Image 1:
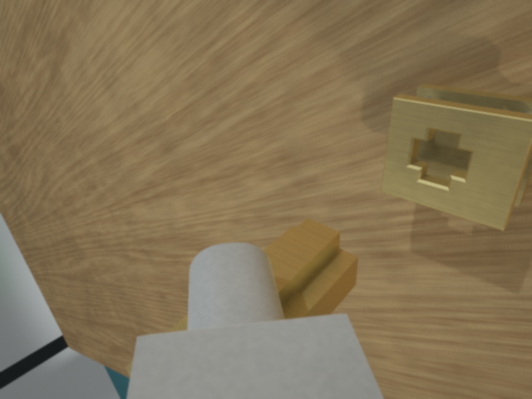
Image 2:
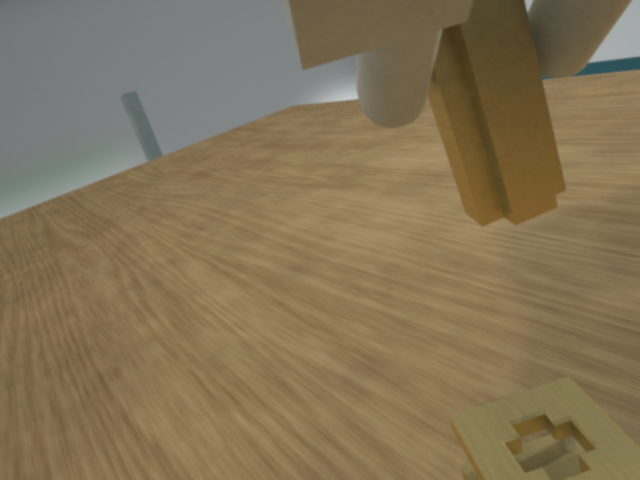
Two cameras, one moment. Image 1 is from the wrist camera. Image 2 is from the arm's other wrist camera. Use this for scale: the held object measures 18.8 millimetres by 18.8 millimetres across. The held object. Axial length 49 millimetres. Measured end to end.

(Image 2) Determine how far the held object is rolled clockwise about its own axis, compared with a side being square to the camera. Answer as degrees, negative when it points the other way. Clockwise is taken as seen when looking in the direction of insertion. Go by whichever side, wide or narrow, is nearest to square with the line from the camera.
-21
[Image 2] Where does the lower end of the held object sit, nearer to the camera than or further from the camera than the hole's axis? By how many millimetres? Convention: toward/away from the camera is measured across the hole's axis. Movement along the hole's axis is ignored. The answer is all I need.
0.3 mm nearer
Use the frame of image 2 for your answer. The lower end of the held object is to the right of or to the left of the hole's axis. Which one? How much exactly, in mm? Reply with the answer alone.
1.0 mm left
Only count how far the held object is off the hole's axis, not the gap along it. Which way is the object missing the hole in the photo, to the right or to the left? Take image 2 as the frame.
It's missing it to the left.
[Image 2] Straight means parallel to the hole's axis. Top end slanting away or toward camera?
toward
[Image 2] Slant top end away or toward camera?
away
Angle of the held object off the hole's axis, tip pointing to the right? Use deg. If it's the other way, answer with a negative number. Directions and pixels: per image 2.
7
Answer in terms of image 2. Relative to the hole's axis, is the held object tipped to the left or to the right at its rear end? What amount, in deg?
7 degrees left
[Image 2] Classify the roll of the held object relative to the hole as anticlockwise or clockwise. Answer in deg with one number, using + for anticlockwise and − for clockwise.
-2
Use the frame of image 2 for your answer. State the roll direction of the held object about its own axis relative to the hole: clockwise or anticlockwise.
Clockwise
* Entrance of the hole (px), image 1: (437, 159)
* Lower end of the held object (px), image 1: (323, 254)
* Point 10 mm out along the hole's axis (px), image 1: (427, 167)
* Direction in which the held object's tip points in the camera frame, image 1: [0.65, -0.48, 0.59]
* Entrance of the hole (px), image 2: (548, 443)
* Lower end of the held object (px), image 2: (513, 202)
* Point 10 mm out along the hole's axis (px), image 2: (545, 416)
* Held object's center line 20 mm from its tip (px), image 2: (490, 116)
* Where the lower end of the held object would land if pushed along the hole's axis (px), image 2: (544, 444)
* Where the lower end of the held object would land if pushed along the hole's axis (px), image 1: (436, 161)
